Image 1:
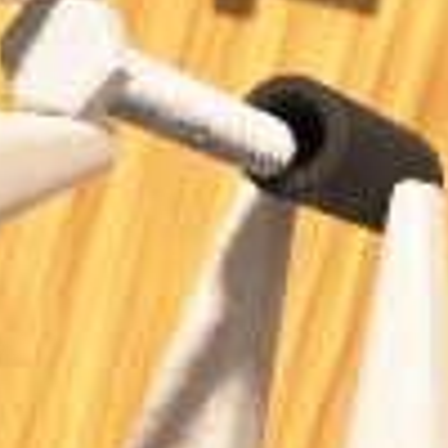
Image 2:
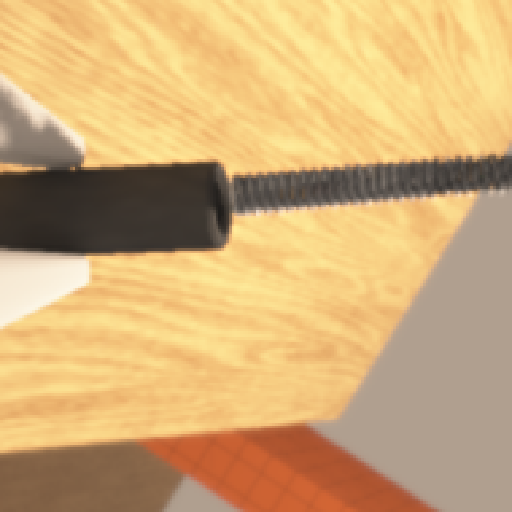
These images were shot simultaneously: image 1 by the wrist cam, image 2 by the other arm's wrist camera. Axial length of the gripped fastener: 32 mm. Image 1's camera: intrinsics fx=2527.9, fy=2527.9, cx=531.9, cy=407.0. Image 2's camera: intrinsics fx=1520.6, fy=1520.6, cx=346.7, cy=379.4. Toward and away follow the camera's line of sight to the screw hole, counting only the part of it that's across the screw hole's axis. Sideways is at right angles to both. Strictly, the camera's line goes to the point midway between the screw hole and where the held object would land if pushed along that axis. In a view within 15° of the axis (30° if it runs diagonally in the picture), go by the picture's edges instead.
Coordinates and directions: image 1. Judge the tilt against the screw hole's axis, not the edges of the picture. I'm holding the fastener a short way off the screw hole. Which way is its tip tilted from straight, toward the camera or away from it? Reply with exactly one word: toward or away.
toward
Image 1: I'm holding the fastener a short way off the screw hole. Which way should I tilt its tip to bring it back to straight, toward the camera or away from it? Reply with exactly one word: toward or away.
away
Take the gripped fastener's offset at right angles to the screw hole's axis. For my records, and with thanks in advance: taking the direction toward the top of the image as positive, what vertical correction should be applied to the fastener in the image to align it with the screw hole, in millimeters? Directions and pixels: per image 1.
+1.4 mm
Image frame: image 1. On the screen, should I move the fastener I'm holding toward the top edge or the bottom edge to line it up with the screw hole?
top
